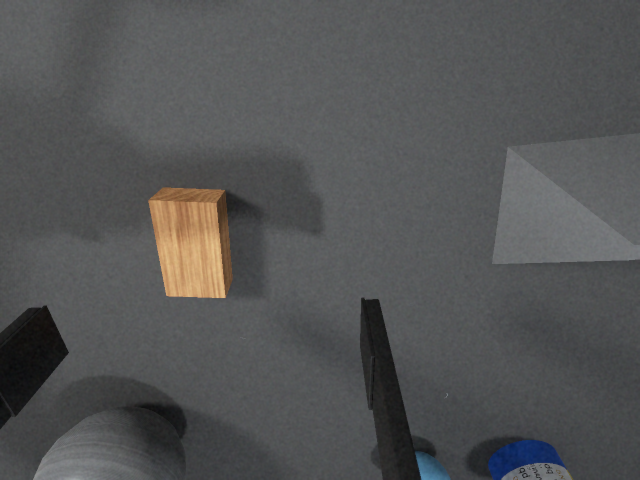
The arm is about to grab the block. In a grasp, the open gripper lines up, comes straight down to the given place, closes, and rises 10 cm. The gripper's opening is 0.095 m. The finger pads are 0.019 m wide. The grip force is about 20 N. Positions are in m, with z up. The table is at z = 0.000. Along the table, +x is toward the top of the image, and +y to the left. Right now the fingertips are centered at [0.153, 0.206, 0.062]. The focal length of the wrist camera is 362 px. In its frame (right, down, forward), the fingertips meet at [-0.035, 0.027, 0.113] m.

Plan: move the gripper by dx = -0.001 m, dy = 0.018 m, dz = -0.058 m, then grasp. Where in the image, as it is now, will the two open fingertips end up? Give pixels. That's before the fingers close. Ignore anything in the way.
[101, 244] and [308, 238]

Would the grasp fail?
No.

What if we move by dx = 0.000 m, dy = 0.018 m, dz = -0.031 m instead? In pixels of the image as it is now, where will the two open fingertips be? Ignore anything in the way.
[63, 275] and [305, 269]
